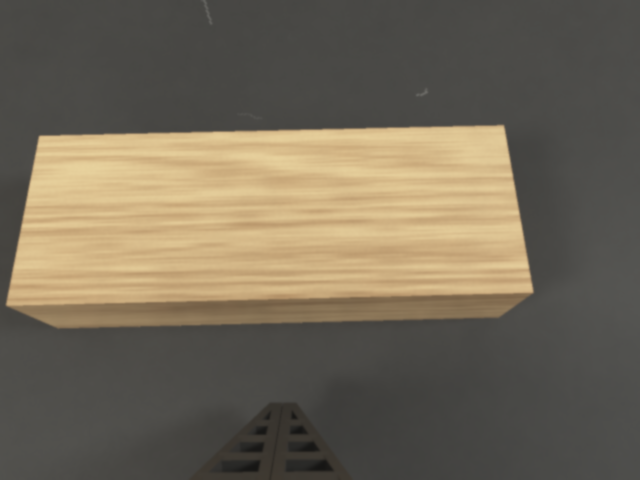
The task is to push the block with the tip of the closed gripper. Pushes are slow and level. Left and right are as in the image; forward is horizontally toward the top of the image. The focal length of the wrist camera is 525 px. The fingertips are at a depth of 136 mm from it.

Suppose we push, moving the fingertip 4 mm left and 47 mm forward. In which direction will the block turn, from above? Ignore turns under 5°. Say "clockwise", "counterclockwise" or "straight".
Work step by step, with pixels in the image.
The push goes from [283, 416] to [273, 246].
In the image, it goes mostly up.
The center of mass is at [275, 229].
The push's line passes through the center of mass.
Pushing up, through the center of mass, slides it with almost no turn.
Answer: straight

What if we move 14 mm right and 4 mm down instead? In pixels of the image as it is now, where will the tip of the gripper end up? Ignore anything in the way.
[337, 417]
